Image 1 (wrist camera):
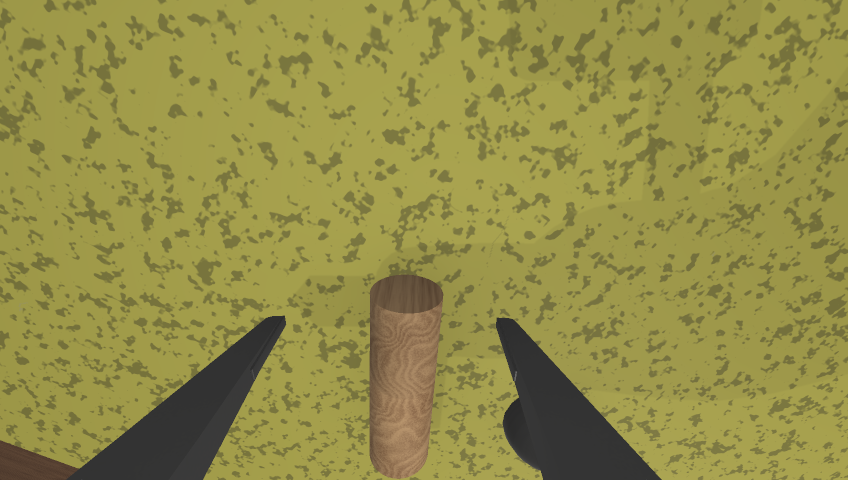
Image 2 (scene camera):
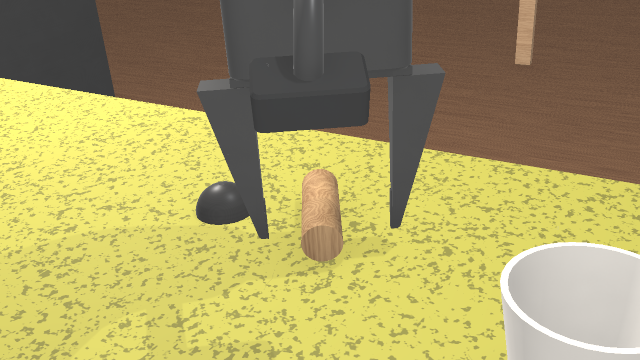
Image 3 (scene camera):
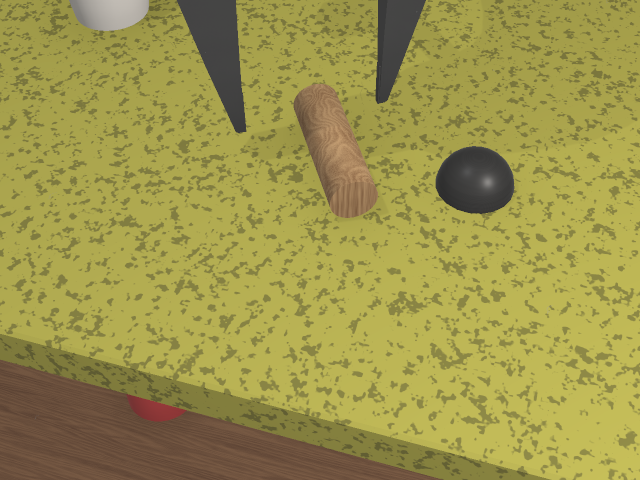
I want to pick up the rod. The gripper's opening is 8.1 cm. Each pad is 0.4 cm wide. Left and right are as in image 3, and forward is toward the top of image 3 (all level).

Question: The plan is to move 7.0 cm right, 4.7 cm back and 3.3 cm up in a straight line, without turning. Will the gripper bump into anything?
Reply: No.
